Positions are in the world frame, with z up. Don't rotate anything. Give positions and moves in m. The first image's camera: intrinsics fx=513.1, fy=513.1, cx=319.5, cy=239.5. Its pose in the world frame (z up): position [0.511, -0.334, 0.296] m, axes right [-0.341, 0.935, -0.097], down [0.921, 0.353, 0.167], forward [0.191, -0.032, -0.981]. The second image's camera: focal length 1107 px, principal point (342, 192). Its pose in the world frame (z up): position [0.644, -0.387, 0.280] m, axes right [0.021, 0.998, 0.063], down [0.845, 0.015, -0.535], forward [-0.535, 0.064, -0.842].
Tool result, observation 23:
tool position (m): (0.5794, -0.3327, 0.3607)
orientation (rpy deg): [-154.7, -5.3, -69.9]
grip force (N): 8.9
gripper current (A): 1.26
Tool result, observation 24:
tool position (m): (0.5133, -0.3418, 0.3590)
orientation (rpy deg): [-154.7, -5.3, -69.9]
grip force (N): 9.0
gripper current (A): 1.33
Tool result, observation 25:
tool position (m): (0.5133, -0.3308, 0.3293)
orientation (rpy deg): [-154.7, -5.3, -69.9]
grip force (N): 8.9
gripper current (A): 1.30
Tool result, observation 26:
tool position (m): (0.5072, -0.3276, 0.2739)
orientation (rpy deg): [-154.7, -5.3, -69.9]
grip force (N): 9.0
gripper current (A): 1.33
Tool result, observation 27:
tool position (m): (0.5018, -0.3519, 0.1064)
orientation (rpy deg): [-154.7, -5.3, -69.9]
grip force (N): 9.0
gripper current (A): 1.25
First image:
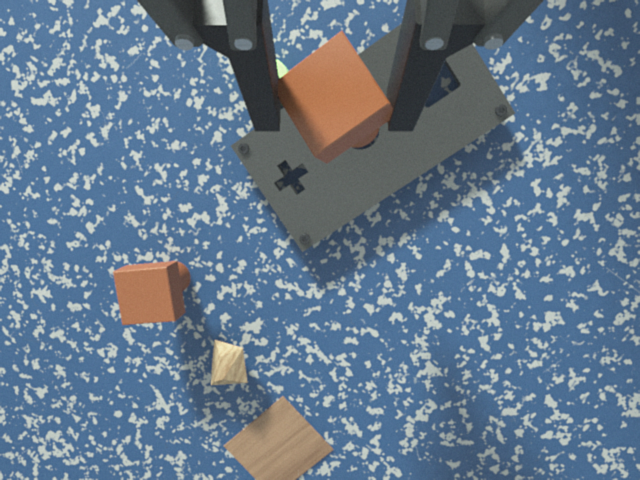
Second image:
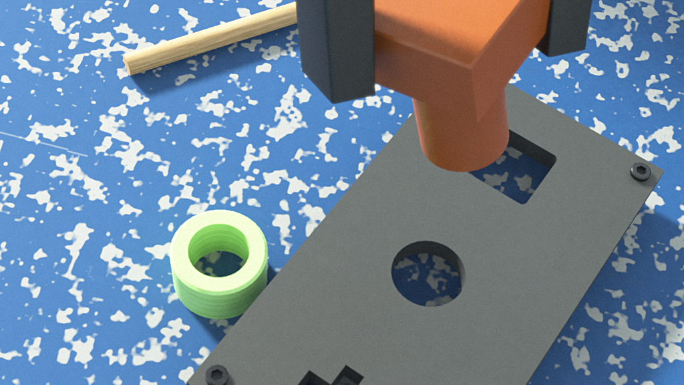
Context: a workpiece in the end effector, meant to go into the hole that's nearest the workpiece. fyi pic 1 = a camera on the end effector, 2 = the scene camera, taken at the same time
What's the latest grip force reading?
9.0 N
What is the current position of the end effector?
(0.5018, -0.3519, 0.1064)
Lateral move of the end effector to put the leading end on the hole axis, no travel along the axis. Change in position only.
(-0.0001, 0.0002, 0.0000)
